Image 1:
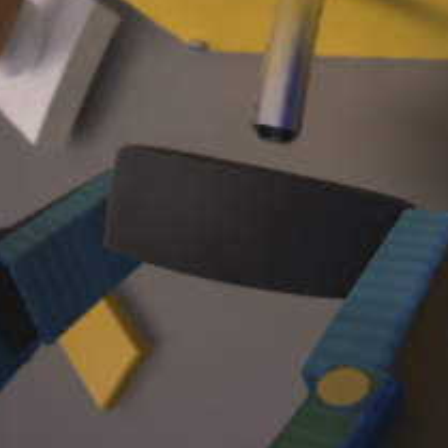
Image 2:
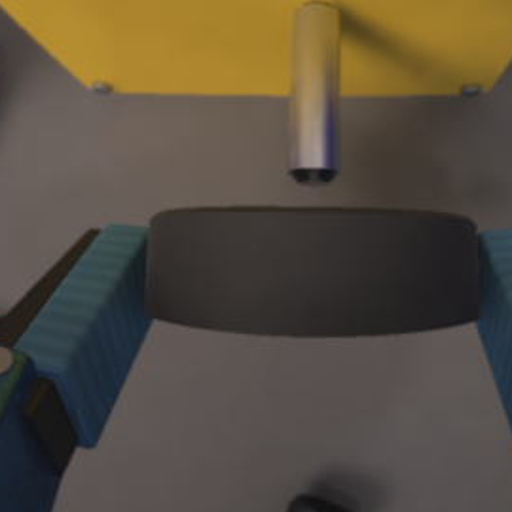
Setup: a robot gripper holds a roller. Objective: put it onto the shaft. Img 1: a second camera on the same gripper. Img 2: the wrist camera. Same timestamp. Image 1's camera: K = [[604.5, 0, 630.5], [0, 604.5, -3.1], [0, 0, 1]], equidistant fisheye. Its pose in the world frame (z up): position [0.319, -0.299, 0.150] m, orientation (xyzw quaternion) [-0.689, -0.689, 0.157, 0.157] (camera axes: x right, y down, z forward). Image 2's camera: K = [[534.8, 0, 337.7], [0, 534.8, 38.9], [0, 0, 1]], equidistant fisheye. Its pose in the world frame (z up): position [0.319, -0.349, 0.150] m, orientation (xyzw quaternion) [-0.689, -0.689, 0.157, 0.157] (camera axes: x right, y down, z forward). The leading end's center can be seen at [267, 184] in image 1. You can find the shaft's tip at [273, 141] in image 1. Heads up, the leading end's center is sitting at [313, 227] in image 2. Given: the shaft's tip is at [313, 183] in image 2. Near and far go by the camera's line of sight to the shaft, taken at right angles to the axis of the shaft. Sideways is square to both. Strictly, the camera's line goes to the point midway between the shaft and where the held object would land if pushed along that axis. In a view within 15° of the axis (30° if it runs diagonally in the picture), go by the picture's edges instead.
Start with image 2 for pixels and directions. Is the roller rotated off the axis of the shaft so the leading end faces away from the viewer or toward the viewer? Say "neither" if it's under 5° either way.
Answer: neither
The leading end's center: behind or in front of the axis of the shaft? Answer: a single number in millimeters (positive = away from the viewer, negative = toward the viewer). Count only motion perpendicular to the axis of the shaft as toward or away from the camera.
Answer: 0.0
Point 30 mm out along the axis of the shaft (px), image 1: [255, 338]
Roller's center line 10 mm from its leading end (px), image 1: [260, 250]
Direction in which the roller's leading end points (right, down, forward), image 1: [0.00, -0.90, 0.43]
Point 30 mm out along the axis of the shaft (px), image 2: [312, 382]
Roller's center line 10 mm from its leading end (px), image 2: [312, 294]
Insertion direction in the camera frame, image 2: [0.00, -0.90, 0.43]
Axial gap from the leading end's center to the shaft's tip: 6.6 mm
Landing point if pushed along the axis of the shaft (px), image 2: [313, 183]
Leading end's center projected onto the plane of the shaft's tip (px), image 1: [273, 141]
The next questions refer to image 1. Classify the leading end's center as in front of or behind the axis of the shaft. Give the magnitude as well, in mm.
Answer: 0.0 mm
